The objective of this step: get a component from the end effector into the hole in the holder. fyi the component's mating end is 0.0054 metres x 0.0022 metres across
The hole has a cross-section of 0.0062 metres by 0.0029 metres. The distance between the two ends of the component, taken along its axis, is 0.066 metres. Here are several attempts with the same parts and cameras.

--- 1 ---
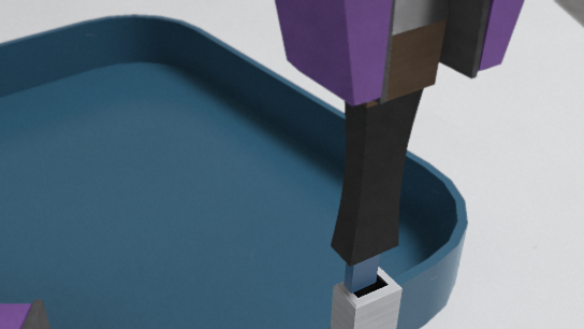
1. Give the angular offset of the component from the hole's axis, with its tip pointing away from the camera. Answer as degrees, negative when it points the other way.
4

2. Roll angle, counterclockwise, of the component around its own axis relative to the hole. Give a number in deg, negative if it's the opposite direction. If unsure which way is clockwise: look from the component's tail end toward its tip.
0

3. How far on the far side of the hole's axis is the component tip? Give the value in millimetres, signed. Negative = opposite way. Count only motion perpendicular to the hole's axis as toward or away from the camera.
-0.6

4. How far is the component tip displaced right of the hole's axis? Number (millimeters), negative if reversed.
-1.4

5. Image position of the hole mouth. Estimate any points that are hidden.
(367, 285)

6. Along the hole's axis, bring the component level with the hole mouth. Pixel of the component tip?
(359, 287)

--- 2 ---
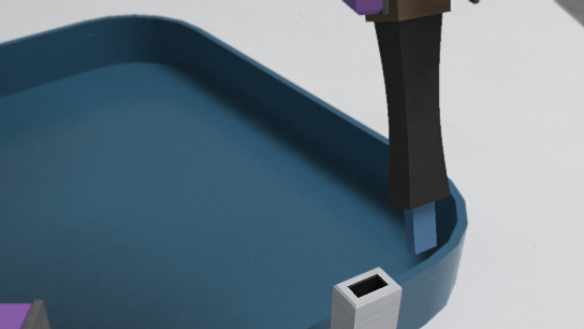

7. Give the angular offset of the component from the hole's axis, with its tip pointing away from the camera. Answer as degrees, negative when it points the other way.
-18

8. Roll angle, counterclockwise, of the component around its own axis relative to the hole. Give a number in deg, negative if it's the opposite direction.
5

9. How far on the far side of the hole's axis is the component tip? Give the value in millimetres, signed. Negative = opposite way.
8.6

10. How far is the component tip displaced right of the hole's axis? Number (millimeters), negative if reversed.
8.6

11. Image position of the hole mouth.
(367, 285)

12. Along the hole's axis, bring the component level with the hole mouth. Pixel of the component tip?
(419, 261)

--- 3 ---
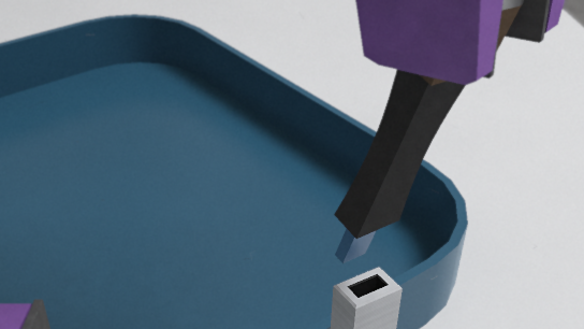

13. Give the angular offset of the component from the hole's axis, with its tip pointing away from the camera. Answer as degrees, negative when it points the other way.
7

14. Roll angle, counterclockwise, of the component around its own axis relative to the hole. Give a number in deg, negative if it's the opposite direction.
7

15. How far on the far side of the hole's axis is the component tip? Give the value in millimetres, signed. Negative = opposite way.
0.8

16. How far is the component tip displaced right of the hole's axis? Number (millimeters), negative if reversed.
-3.7

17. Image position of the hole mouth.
(367, 285)

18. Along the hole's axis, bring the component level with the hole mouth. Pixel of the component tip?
(347, 280)

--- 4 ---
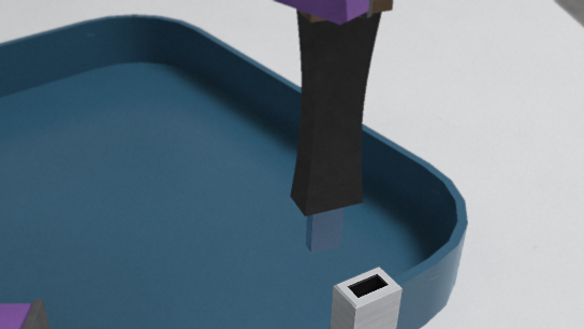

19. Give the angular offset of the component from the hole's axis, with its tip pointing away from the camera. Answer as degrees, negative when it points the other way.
0

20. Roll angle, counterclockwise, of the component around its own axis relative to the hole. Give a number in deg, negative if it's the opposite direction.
-9

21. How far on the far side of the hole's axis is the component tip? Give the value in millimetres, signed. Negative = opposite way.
-3.0

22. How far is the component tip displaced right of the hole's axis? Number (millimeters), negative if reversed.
-8.2

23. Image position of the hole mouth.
(367, 285)

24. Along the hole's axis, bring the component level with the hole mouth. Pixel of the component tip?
(320, 293)

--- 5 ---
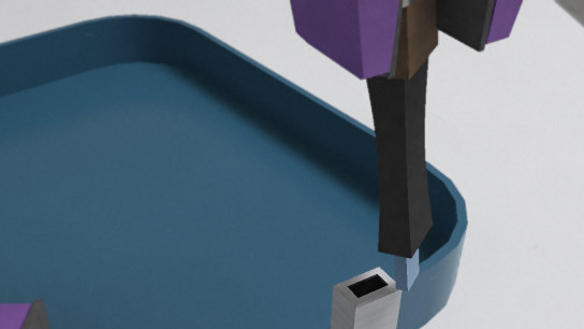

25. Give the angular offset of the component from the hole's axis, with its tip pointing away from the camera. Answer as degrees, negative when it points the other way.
-1

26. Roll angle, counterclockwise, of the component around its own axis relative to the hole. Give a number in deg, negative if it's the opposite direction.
30

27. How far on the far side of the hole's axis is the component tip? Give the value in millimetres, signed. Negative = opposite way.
-1.0

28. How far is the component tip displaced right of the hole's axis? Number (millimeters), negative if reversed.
6.7

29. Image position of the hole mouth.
(367, 285)

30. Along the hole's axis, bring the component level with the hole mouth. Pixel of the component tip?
(405, 294)
